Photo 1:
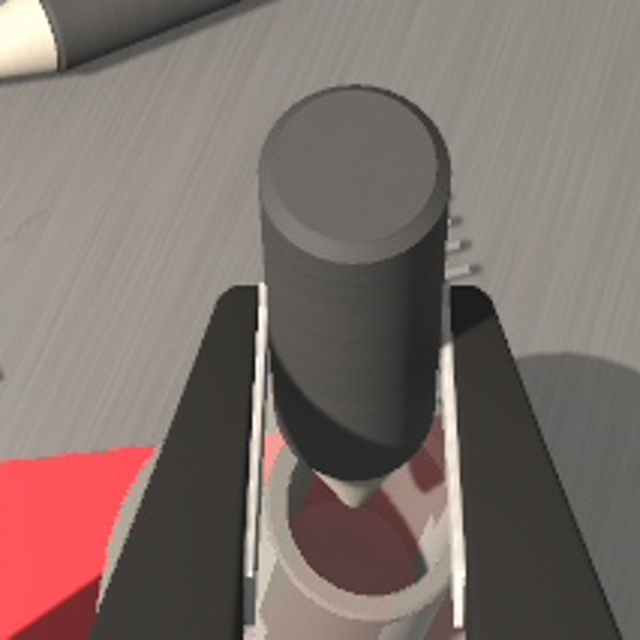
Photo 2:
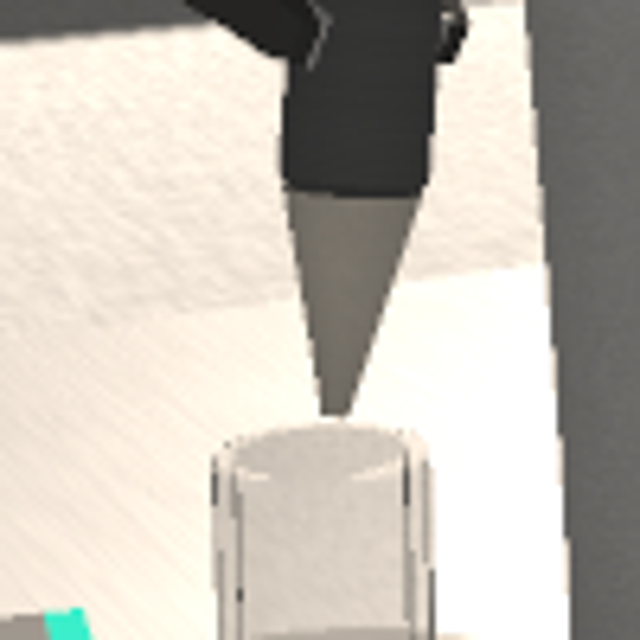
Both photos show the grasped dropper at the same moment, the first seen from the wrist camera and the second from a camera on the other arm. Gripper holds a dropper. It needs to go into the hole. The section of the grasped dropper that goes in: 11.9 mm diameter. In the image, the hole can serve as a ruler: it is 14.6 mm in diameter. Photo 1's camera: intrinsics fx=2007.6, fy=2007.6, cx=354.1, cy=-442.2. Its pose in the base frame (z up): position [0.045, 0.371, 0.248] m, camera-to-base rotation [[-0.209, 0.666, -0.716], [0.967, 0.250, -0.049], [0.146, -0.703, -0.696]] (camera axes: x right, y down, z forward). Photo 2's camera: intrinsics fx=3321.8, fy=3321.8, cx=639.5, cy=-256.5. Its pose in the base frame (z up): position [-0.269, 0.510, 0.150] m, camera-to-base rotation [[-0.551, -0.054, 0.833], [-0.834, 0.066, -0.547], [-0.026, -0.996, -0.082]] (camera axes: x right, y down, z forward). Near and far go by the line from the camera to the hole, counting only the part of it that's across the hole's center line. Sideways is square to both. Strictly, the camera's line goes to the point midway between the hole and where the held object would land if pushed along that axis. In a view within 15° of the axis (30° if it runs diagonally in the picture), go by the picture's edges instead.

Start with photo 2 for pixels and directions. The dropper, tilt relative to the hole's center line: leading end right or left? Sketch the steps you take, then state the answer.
Leading end at [335, 415]
30 mm back along its center line: [362, 58]
If it were straight, that would be at [323, 62]
The difference has a component of 39.5 px right
At about 11.99 px/mm, that's 39.5 / 11.99 = 3.3 mm
Its upper end leans asin(3.3 / 30) = 6° that way, so its leading end points left
=> Left
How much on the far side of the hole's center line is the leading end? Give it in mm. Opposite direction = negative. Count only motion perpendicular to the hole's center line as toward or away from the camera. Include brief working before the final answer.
Photo 2: leading end at [335, 415], hole at [320, 451]
Photo 1: leading end at [354, 492], hole at [369, 506]
Let g be the gap along the axis, d the offset away from photo 2's camera, and s the offset to the right in photo 2
s ≈ 1.3 mm
In photo 2 it looks 2.9 mm out along the axis: 0.96 g + 0.28 d = 2.9
In photo 1 it looks 0.5 mm out along the axis: 0.37 g - 0.89 d + 0.27 s = 0.5
Solving: g = 2.7 mm, d = 1.0 mm
=> 1.0
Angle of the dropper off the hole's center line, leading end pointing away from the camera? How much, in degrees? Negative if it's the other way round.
-6
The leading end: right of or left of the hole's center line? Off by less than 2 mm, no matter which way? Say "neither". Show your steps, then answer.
Leading end at [335, 415], hole at [320, 451]
Gap along the axis ≈ 2.7 mm
Pushed straight in, it lands at [336, 447]
Its miss has a component of 16.2 px right
Scale that way ≈ 11.98 px/mm
Offset = 16.2 / 11.98 = 1.4 mm
=> neither
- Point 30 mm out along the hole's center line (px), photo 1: [428, 360]
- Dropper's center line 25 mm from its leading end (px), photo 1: [354, 370]
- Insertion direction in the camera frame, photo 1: [-0.15, 0.70, 0.70]
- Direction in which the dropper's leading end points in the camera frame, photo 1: [0.00, 0.71, 0.71]
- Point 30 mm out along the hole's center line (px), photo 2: [308, 97]
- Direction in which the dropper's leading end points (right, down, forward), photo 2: [-0.07, 1.00, -0.03]
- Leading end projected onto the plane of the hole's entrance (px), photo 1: [349, 504]
